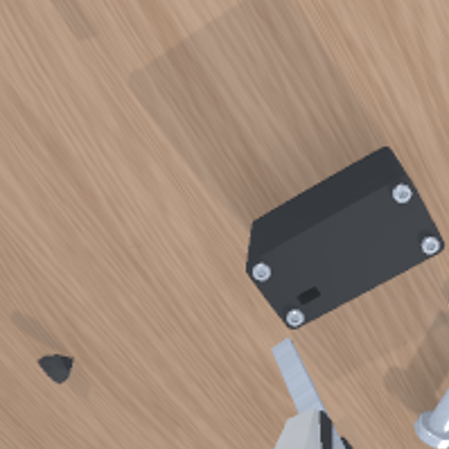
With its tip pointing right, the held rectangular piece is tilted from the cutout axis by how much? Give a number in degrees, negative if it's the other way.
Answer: -15
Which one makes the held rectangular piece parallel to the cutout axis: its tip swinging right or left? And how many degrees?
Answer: right, 15°
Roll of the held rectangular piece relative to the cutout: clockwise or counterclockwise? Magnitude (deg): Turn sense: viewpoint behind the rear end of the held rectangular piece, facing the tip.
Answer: Unclear from this view: probably between 10° clockwise and 21° counterclockwise. A closer look or another angle would help.
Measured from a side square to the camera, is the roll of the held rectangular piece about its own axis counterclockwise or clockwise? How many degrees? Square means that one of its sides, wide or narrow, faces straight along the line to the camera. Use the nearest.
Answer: Hard to tell from this view: somewhere between 13° clockwise and 18° counterclockwise. I'd look again from closer, or from another side.
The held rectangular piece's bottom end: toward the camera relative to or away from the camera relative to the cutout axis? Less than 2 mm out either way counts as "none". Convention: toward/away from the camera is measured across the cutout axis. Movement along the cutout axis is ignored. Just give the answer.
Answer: away
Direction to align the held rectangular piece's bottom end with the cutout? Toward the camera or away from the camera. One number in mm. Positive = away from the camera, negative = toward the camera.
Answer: -6
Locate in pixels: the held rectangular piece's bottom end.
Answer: (282, 346)
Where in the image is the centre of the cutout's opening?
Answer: (308, 296)
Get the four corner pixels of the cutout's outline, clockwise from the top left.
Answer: (295, 296), (315, 286), (321, 295), (302, 305)
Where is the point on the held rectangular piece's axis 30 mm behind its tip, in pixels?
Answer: (306, 397)
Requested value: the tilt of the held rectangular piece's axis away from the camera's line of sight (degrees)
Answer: 37°
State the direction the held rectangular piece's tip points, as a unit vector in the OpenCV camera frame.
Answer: [-0.31, -0.48, 0.82]
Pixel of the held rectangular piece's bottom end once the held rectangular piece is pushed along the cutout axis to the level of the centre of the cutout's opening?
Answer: (282, 310)
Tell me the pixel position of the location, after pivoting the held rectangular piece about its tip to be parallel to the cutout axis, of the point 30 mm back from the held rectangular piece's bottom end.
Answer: (282, 399)
